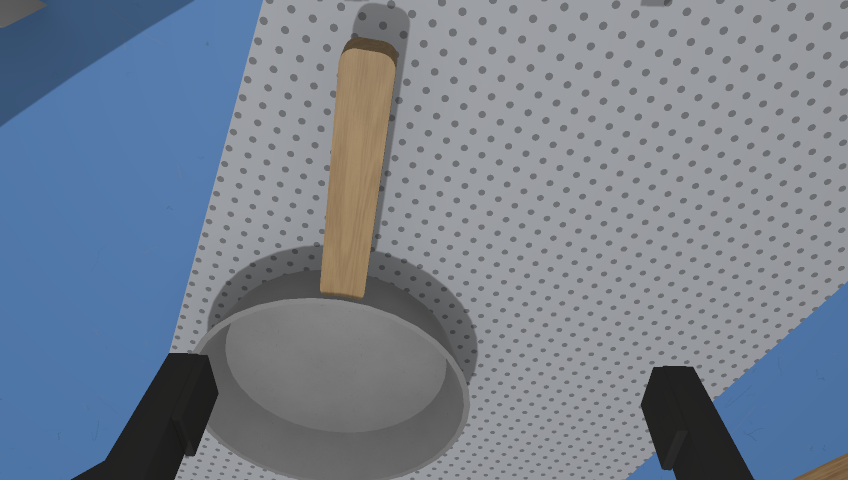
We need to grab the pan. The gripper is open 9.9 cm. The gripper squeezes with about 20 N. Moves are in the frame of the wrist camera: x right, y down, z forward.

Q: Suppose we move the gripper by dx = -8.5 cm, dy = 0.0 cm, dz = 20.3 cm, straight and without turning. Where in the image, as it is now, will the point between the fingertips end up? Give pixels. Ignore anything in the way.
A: [275, 296]

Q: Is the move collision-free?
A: No
